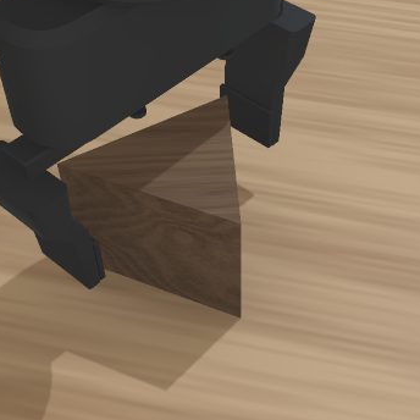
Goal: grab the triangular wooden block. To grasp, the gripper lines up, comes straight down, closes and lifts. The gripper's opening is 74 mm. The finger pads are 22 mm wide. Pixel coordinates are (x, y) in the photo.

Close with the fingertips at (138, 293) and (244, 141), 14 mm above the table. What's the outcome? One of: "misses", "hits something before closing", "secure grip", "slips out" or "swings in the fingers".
secure grip
